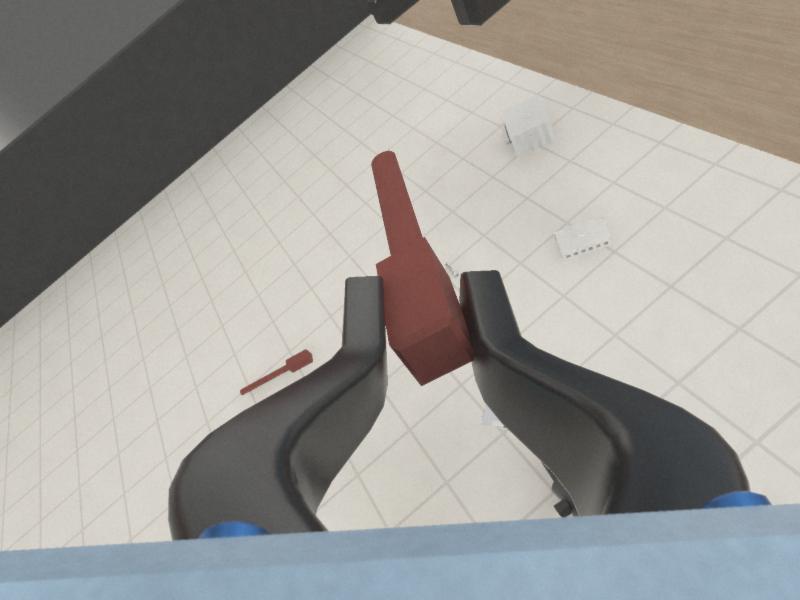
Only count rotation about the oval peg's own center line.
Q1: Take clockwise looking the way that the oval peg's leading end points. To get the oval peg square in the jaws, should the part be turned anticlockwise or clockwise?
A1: Clockwise
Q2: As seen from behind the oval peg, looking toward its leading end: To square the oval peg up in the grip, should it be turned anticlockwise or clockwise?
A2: Clockwise
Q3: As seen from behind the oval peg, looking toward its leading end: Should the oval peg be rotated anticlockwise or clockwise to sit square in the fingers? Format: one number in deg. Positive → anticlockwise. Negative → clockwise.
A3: -28
